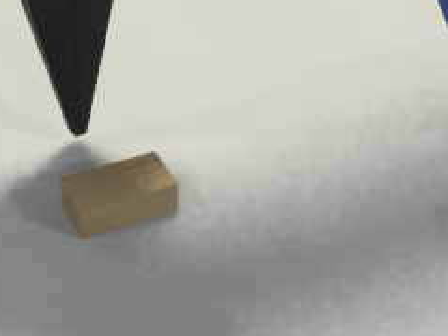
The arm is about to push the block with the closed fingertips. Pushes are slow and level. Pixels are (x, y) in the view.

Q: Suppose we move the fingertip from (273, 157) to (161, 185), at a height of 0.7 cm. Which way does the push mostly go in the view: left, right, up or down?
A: left

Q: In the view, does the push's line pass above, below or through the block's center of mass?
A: Through it

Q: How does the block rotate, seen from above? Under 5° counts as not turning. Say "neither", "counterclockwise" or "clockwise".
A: neither
